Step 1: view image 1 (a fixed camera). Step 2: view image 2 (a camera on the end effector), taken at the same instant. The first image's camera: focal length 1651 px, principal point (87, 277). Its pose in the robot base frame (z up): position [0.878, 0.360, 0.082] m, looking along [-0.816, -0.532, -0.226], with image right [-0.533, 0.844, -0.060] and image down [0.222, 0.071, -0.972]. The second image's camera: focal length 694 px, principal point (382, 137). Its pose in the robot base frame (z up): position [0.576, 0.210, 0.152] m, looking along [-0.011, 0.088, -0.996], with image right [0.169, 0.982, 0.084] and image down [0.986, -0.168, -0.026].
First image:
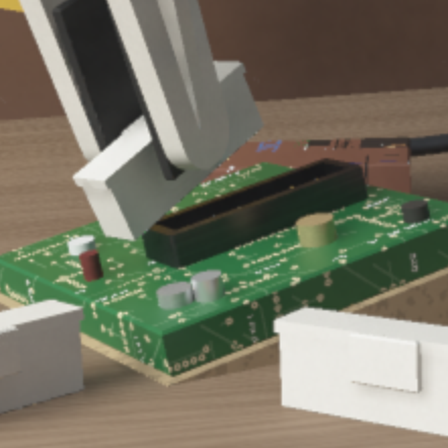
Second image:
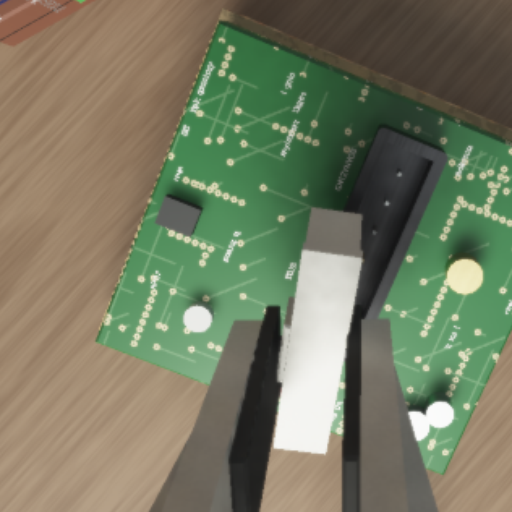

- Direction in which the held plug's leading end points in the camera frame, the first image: [0.39, 0.79, 0.46]
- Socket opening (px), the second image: (368, 249)
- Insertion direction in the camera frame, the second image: [-0.02, -0.14, 0.99]
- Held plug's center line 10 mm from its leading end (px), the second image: (317, 341)
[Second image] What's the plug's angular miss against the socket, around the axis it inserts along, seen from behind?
13 degrees counterclockwise
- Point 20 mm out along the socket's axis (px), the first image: (231, 96)
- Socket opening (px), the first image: (251, 195)
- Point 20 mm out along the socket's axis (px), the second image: (367, 287)
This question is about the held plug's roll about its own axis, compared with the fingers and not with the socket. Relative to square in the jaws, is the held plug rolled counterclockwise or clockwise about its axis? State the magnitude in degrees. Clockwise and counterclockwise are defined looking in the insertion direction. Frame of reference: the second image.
Clockwise, 9 degrees
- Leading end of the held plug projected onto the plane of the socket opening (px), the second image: (323, 292)
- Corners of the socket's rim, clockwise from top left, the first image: (152, 223), (322, 162), (348, 167), (175, 230)
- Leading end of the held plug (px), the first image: (186, 180)
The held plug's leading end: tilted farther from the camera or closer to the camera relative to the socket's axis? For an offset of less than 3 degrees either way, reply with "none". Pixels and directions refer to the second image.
Closer
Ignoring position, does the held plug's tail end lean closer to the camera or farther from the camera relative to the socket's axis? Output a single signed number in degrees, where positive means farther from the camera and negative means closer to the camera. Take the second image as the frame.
16
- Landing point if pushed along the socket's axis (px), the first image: (192, 208)
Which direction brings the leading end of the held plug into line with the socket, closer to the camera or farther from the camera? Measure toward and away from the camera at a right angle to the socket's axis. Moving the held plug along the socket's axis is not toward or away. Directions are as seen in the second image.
Closer
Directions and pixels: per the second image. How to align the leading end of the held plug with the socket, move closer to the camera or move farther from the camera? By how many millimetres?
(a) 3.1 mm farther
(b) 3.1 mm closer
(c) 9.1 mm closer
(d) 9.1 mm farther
c
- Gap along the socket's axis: 5.8 mm
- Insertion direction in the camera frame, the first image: [0.22, 0.93, 0.29]
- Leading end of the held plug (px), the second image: (321, 303)
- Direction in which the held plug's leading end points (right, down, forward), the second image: [-0.01, -0.41, 0.91]
